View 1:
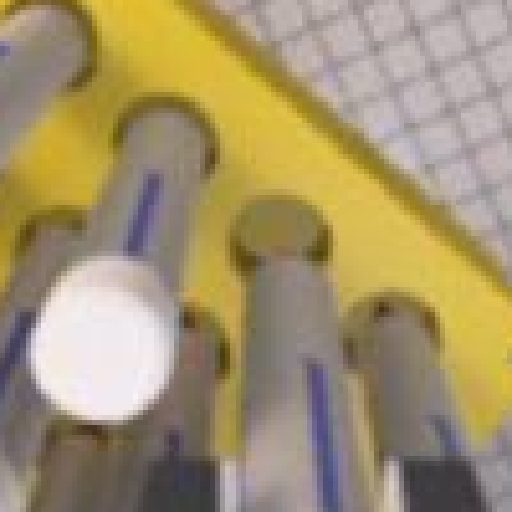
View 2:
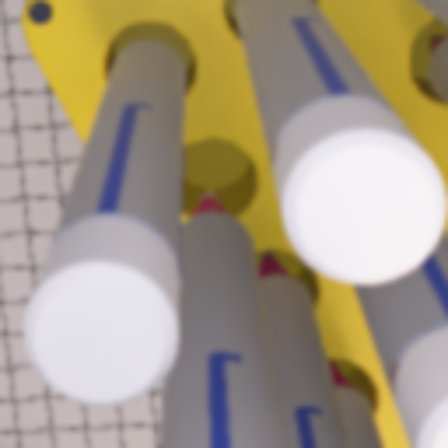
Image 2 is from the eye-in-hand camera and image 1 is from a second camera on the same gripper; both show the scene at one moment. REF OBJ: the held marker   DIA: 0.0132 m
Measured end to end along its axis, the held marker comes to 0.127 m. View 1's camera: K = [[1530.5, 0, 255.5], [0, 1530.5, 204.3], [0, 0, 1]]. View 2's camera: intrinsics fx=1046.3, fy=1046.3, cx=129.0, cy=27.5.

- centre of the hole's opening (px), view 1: [280, 244]
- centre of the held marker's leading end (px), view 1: [285, 251]
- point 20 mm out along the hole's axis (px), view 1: [282, 277]
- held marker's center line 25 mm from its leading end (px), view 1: [288, 296]
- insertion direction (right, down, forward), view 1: [0.00, -0.23, 0.97]
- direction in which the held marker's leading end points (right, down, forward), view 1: [0.00, -0.23, 0.97]
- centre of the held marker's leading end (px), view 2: [209, 193]
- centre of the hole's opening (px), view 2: [213, 181]
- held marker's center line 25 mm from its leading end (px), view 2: [211, 246]
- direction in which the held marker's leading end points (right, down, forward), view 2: [0.06, -0.18, 0.98]
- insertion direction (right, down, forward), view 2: [0.06, -0.18, 0.98]
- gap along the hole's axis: 6.2 mm
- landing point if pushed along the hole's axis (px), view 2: [209, 182]
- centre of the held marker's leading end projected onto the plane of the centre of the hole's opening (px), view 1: [284, 242]
